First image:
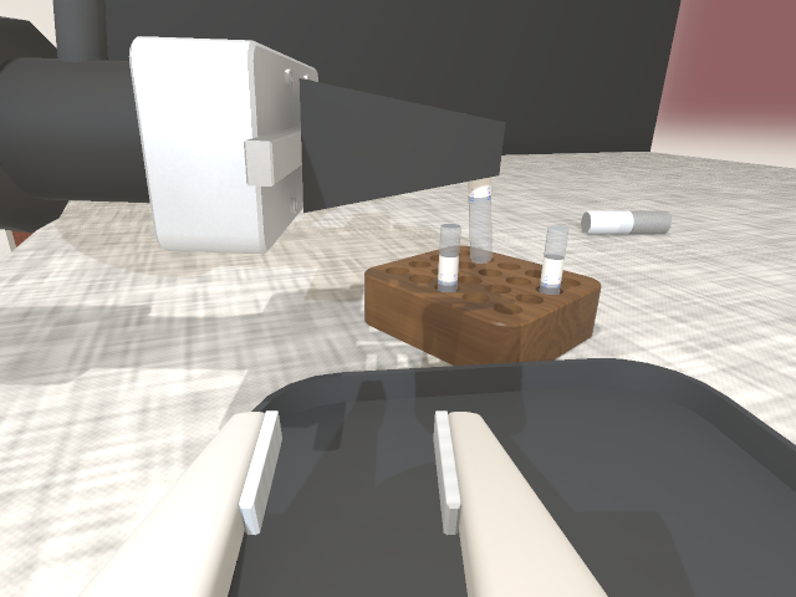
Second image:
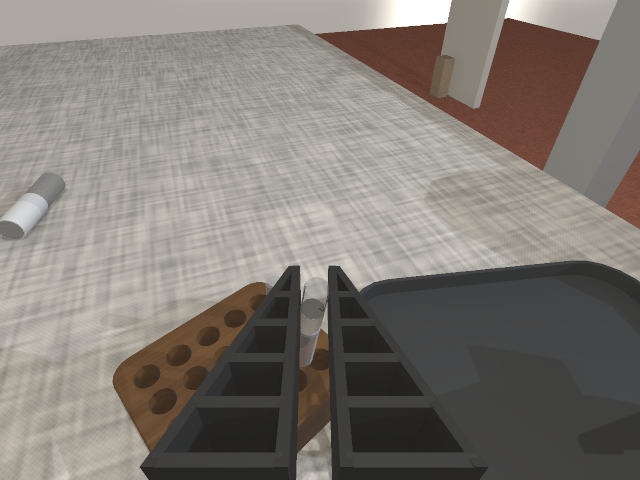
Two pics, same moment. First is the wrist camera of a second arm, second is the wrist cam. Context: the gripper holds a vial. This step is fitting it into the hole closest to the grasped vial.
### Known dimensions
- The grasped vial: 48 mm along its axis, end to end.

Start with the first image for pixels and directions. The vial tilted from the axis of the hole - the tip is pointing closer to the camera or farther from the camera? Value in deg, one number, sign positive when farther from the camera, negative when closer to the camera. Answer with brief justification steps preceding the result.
If it were straight, the vial would be seen about 73° from end-on
It's seen about 65° from end-on
Its rear end leans 73 - 65 = 8° closer to the camera, so its tip points farther from the camera
Answer: 8

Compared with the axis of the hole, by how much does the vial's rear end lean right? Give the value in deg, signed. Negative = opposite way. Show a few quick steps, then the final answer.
Tip at (481, 259)
20 mm back along its center line: (480, 208)
If it were straight, that would be at (485, 206)
The difference has a component of 5.5 px left
At about 2.81 px/mm, that's 5.5 / 2.81 = 2.0 mm
Its rear end leans asin(2.0 / 20) = 6° that way, so its tip points right
Answer: -6

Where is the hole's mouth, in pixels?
(475, 297)

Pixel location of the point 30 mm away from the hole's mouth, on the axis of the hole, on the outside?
(482, 223)

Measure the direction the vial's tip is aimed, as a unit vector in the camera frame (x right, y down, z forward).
[0.11, 0.87, 0.48]

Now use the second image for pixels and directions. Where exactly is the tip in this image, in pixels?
(302, 357)

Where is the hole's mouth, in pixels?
(295, 380)

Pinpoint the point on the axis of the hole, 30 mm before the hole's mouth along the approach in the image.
(292, 338)

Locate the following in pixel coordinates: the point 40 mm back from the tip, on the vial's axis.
(314, 301)

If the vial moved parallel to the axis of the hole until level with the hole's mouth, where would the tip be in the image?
(303, 380)

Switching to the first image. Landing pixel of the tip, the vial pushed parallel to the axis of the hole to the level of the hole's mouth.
(477, 300)

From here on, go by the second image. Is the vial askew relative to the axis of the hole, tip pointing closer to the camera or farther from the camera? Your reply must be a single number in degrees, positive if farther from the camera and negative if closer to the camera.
8
